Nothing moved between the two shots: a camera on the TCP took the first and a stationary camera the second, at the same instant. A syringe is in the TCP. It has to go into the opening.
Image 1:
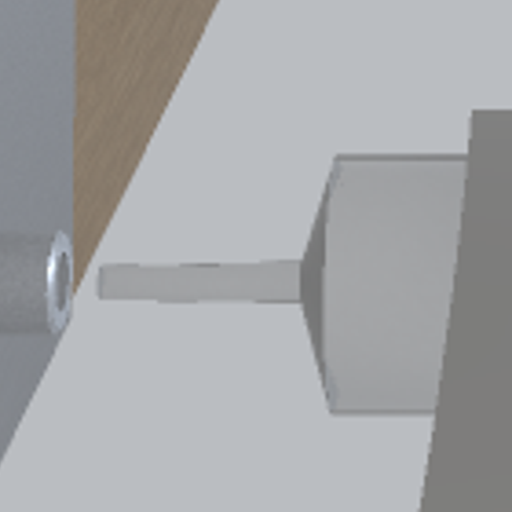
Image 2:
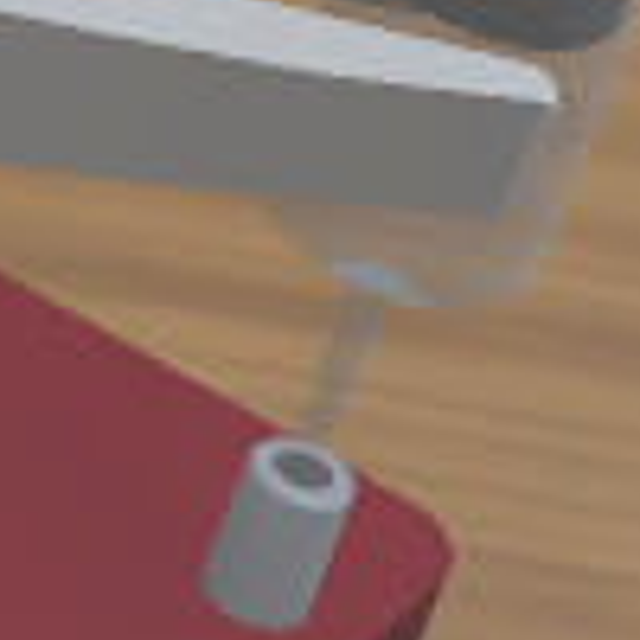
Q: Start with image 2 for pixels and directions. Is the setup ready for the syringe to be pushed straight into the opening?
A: Yes. It's lined up and straight, so guide it straight in.
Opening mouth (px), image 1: [62, 282]
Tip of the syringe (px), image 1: [100, 282]
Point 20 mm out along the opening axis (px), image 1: [287, 282]
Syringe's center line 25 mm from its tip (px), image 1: [381, 282]
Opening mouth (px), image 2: [303, 470]
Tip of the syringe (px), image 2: [314, 435]
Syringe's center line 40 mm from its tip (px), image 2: [477, 21]
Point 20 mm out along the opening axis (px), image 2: [383, 268]
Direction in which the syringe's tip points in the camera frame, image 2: [-0.24, 0.81, 0.53]
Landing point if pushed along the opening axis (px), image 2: [301, 469]
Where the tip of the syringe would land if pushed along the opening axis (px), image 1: [62, 282]

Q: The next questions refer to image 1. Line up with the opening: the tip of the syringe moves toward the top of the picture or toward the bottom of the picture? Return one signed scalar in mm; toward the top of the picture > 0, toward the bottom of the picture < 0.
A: 0.1
